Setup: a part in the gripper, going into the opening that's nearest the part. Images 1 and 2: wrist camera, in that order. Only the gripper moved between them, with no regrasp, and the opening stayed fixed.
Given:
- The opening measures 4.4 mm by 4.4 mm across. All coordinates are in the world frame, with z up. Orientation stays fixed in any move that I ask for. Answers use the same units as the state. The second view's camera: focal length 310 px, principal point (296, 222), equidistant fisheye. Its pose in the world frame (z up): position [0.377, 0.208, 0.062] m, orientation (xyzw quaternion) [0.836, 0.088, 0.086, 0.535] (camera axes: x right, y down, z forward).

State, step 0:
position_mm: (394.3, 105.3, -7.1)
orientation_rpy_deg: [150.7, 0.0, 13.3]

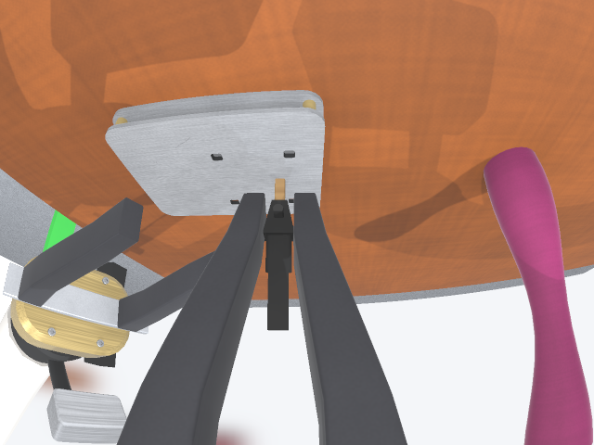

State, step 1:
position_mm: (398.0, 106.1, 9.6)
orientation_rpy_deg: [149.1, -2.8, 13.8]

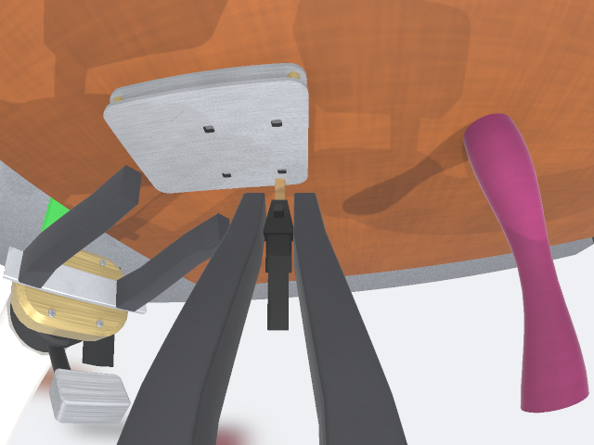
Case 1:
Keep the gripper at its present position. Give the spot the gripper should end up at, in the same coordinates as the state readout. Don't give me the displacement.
(398.0, 106.1, 9.6)

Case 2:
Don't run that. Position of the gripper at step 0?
(394.3, 105.3, -7.1)

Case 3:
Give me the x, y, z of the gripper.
(398.0, 106.1, 9.6)
